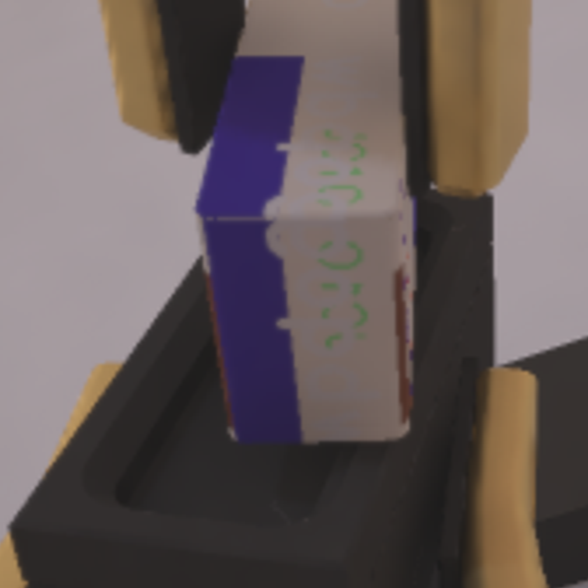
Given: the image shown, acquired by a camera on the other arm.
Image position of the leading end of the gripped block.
x=336, y=277

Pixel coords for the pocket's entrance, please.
x=292, y=327

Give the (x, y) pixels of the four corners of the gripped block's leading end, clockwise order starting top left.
x=281, y=151, x=418, y=150, x=409, y=442, x=227, y=446

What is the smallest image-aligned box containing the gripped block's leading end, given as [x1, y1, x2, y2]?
[227, 150, 418, 446]

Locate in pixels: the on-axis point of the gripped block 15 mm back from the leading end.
x=324, y=130

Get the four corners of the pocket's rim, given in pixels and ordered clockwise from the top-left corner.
x=286, y=196, x=437, y=210, x=302, y=510, x=98, y=485

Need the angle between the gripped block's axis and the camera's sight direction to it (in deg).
52

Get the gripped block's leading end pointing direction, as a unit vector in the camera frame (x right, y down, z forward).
[-0.03, 0.81, 0.59]

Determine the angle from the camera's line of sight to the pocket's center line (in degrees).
54

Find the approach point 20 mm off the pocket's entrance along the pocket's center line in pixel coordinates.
x=269, y=119

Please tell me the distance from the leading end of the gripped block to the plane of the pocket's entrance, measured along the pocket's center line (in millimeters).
2.7

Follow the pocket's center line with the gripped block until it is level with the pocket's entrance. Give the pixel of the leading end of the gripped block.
x=339, y=302

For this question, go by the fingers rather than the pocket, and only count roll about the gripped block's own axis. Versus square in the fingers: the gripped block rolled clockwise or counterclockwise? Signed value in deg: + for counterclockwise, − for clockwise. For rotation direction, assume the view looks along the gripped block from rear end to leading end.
20

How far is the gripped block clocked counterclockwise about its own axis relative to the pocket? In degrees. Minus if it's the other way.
13

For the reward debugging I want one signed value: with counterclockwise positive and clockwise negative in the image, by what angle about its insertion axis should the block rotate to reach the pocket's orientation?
-13°

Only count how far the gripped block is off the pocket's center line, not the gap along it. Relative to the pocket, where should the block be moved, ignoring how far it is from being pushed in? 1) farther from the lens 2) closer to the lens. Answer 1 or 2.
2

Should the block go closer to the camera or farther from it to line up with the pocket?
Closer

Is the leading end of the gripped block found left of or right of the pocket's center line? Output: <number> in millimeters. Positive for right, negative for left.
4.1

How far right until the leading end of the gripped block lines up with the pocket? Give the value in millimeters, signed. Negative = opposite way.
-4.1

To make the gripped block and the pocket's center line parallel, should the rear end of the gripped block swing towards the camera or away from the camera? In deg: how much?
5 deg away
